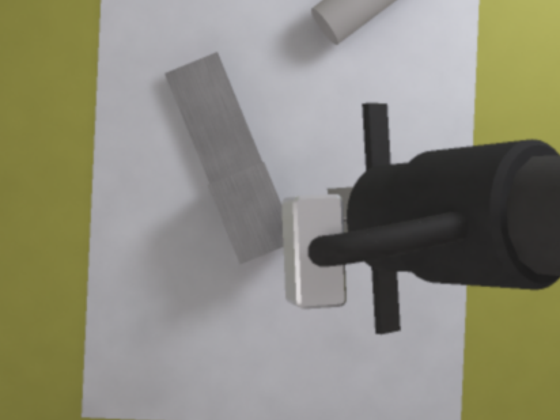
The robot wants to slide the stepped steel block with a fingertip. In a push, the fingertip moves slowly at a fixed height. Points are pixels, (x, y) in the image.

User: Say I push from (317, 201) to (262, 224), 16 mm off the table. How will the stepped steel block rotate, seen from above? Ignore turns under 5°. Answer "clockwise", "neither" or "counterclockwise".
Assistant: clockwise
